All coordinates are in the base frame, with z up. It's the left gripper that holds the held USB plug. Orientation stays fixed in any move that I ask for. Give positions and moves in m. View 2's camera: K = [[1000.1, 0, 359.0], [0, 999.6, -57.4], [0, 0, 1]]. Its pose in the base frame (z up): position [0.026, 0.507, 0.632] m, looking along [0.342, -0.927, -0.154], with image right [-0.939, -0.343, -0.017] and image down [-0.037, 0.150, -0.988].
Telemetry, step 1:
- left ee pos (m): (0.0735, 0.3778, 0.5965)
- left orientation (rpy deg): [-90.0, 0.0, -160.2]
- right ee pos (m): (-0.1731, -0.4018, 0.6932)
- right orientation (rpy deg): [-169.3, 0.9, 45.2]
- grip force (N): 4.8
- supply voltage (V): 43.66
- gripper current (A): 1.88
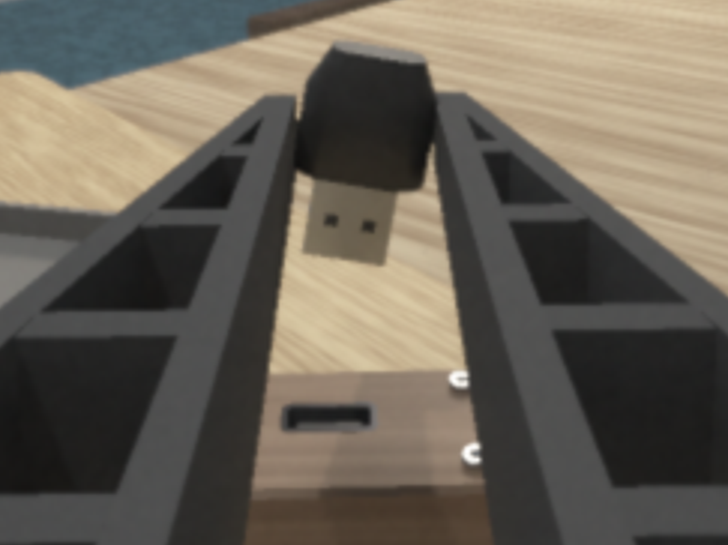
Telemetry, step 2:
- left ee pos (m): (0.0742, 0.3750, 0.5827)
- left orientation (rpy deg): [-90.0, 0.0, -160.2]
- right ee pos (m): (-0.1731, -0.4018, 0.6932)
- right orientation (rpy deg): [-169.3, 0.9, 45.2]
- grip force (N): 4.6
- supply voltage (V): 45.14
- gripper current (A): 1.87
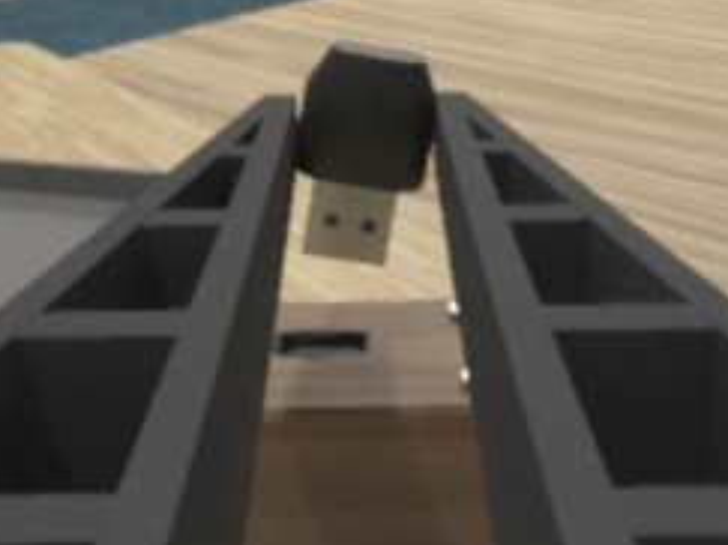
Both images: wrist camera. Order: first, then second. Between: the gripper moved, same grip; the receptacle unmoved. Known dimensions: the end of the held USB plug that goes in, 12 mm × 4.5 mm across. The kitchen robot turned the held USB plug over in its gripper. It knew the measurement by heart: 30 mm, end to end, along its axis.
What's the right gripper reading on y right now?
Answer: -0.4018 m
